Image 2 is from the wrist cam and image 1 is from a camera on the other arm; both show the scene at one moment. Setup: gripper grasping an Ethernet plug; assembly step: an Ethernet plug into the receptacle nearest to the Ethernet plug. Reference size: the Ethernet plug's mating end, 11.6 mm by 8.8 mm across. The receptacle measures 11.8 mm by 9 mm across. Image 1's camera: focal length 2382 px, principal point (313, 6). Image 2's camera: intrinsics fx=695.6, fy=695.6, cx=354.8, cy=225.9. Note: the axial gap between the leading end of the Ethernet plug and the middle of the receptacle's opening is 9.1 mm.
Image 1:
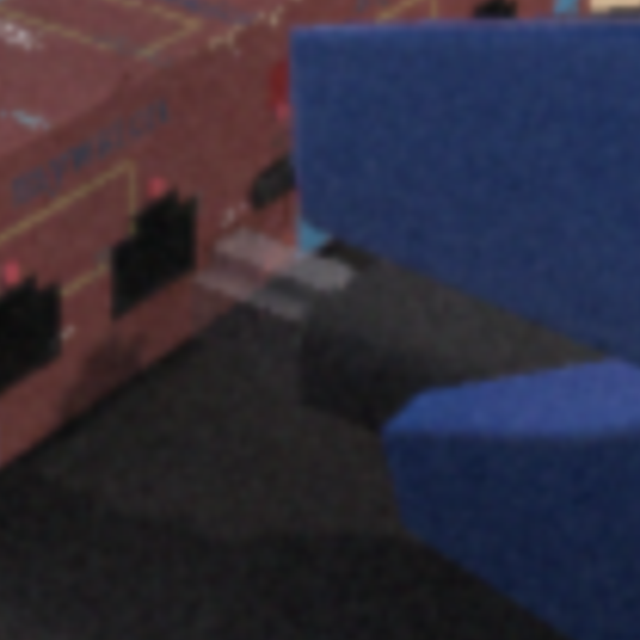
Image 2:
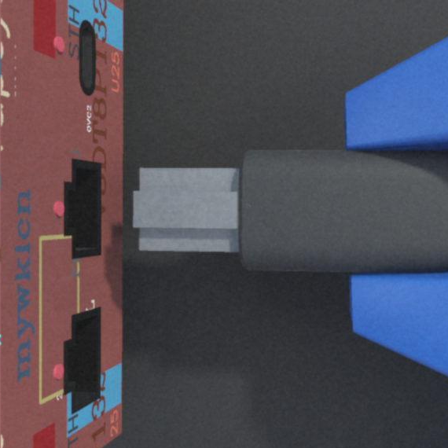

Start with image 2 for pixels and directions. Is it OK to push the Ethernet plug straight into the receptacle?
Yes. It's lined up and straight, so guide it straight in.
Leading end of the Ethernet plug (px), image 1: (223, 284)
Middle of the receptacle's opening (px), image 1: (154, 257)
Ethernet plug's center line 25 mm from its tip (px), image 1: (428, 362)
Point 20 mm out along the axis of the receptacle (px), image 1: (309, 317)
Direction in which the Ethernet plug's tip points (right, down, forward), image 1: [-0.82, -0.24, 0.52]
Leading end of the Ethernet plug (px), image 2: (147, 209)
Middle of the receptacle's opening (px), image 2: (86, 208)
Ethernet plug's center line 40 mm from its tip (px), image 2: (423, 212)
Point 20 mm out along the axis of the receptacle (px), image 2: (220, 210)
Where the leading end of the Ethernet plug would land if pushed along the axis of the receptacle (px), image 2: (87, 208)
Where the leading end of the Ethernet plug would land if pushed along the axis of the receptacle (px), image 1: (154, 257)
